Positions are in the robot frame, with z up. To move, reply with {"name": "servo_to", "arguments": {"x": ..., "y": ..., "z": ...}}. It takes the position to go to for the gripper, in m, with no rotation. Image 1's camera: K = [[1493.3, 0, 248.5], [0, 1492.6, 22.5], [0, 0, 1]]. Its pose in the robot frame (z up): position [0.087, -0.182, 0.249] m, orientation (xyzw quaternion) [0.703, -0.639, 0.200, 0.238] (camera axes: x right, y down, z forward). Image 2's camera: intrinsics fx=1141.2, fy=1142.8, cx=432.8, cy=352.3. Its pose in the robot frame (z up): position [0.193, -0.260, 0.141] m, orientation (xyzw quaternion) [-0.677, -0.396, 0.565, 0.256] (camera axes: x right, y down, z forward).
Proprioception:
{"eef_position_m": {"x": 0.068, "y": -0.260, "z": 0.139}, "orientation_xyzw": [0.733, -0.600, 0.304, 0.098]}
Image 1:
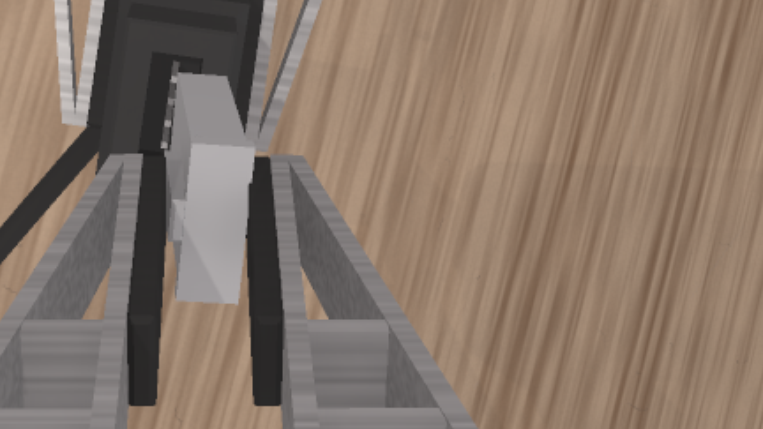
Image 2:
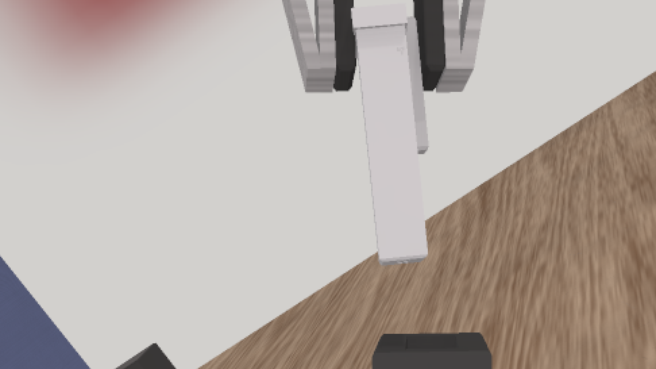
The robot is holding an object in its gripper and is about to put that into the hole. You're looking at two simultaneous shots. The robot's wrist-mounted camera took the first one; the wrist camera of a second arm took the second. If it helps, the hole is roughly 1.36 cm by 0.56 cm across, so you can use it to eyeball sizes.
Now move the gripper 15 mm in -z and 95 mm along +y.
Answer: {"name": "servo_to", "arguments": {"x": 0.068, "y": -0.165, "z": 0.124}}
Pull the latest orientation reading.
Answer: [0.733, -0.600, 0.304, 0.098]
